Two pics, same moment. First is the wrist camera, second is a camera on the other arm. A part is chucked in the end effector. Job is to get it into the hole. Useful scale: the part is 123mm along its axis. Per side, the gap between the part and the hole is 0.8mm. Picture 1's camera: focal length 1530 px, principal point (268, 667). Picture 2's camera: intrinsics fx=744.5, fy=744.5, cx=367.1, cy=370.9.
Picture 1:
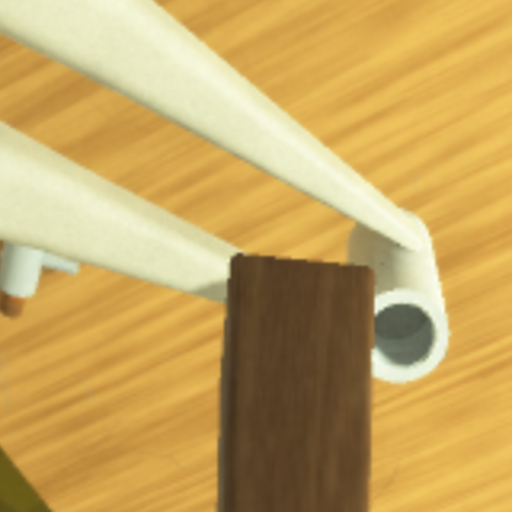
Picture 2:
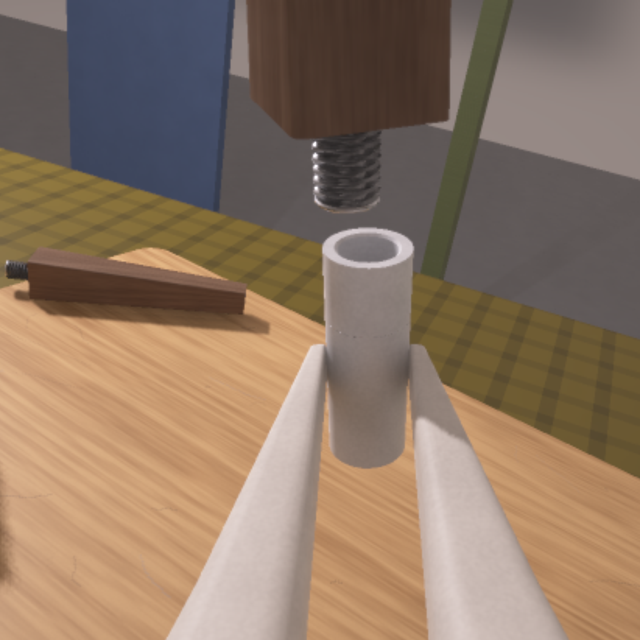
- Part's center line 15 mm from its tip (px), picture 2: (345, 95)
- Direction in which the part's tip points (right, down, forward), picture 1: [0.02, -0.55, 0.84]
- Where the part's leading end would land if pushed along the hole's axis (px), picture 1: (297, 262)
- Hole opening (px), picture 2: (368, 247)
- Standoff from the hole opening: 17.9 mm

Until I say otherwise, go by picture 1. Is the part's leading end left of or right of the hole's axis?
Left

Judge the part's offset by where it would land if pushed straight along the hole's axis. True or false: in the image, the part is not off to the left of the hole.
False
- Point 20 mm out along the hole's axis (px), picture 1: (406, 382)
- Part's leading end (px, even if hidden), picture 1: (296, 299)

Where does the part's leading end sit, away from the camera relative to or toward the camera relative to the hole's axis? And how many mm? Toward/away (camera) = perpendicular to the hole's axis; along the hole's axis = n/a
14.4 mm toward
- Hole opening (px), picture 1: (400, 336)
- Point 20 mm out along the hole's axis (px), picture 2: (368, 138)
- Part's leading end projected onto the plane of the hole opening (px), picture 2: (348, 307)
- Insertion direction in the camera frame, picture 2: [0.00, 0.82, 0.58]
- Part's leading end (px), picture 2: (347, 200)
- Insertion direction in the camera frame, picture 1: [0.02, -0.55, 0.84]
